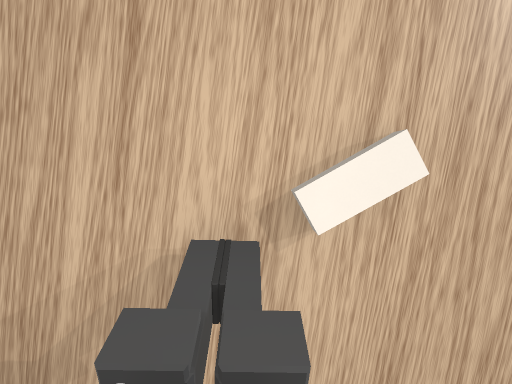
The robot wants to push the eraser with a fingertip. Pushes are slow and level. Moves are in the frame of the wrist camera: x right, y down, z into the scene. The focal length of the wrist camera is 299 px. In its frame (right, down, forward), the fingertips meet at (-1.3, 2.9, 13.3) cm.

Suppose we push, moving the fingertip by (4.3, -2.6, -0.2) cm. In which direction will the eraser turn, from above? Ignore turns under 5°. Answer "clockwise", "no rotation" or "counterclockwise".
no rotation
